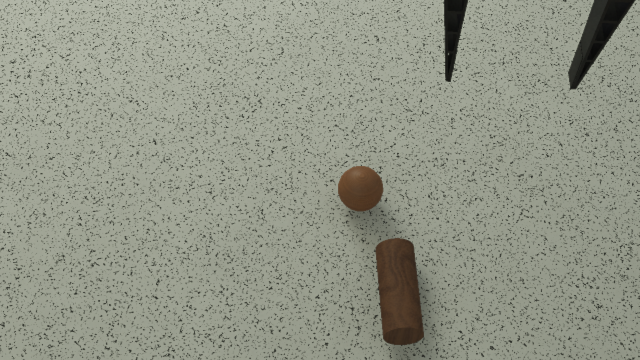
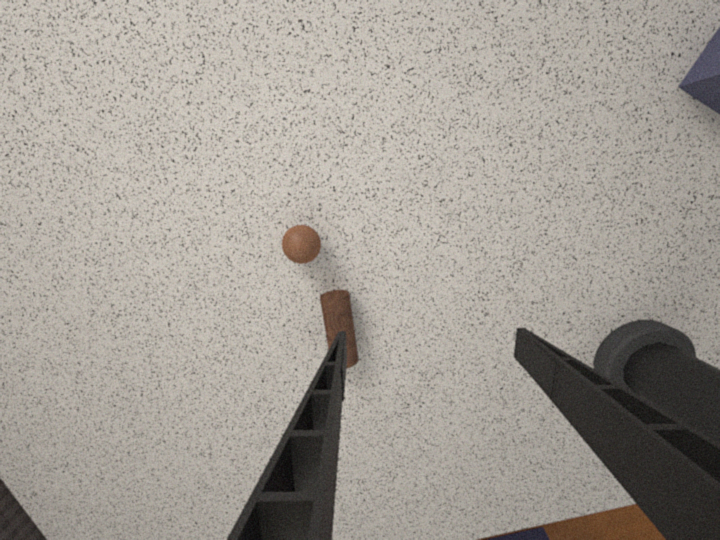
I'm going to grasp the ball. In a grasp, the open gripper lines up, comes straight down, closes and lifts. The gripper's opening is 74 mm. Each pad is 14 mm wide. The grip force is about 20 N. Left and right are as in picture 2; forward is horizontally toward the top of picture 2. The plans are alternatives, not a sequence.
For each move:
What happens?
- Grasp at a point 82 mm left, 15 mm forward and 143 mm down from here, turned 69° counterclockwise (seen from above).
It slips out of the fingers as they lift.
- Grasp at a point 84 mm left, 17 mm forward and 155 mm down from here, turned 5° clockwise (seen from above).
It's held firmly, and lifts cleanly.
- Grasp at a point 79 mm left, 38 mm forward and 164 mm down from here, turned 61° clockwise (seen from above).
A finger catches its edge, and pushes it aside.
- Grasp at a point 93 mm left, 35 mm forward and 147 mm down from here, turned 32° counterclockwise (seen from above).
A finger catches its edge, and pushes it aside.
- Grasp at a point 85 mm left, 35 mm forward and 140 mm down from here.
The fingers miss it, and close on air.
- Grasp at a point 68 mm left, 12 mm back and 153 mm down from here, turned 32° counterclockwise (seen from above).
The fingers miss it, and close on air.
